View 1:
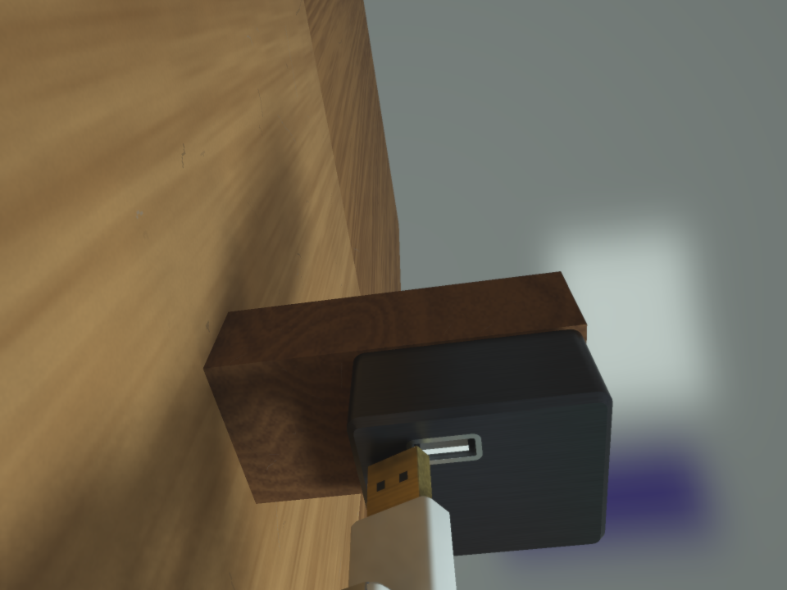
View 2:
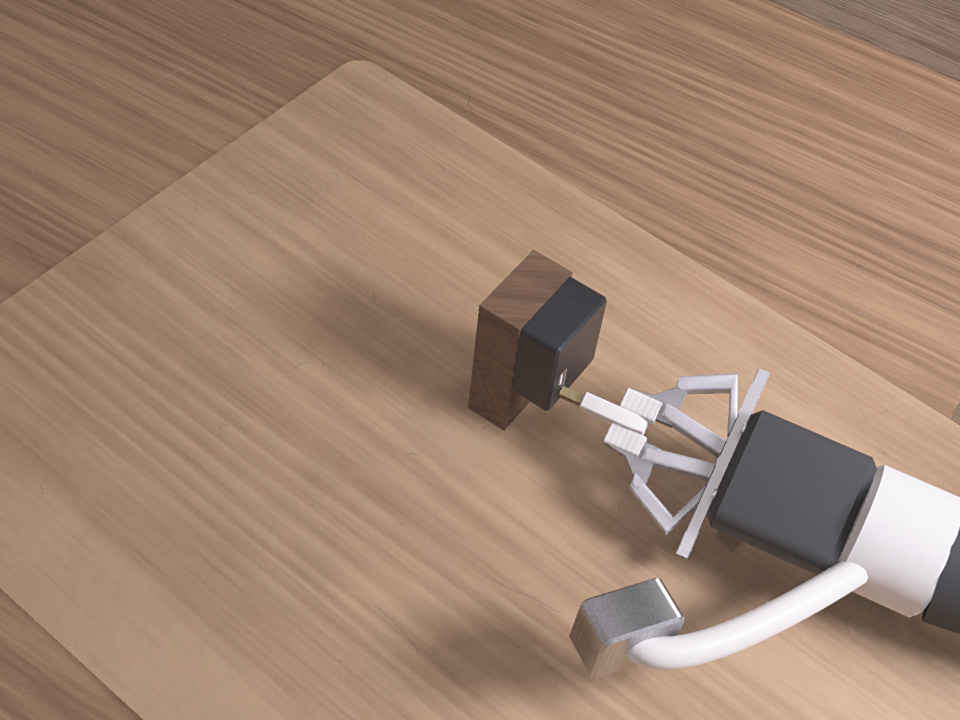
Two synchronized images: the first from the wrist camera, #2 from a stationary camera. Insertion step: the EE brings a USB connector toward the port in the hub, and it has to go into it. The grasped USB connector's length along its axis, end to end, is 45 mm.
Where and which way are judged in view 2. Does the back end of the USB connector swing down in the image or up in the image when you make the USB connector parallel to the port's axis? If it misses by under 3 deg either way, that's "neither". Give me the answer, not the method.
down
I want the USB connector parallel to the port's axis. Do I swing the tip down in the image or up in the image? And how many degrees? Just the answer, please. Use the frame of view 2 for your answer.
up, 8 deg
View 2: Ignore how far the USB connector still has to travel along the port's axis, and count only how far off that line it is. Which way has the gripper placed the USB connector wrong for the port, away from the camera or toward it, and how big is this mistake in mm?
Away from the camera, 8 mm.
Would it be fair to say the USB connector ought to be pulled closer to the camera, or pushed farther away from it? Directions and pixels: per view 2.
pulled
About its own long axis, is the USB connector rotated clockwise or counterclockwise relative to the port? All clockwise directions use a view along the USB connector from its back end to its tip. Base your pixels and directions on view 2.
counterclockwise
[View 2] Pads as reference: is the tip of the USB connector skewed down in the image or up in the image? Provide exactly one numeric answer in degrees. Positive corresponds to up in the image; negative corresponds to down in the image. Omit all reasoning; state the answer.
0
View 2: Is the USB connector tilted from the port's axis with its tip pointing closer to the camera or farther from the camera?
closer
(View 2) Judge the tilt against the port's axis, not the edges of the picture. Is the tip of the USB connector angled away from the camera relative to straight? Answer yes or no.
no
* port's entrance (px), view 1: (444, 450)
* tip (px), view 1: (398, 460)
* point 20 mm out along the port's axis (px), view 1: (452, 538)
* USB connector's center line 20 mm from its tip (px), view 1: (400, 561)
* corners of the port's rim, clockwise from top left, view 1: (411, 444), (474, 437), (476, 455), (414, 461)
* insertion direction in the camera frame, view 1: [0.00, -0.51, 0.86]
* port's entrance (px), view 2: (561, 380)
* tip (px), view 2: (561, 391)
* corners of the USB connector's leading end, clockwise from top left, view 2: (562, 385), (564, 390), (560, 398), (558, 393)
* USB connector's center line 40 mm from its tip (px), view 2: (635, 424)
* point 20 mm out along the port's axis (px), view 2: (595, 401)
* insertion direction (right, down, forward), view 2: [-0.81, -0.50, 0.31]
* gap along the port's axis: 1 mm
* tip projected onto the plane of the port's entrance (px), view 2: (560, 391)
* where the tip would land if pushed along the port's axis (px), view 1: (398, 457)
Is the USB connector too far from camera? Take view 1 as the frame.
Yes
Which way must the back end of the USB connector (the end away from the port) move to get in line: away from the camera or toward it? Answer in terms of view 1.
Toward it
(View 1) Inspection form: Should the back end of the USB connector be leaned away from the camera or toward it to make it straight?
The back end should be leaned 9° toward the camera.
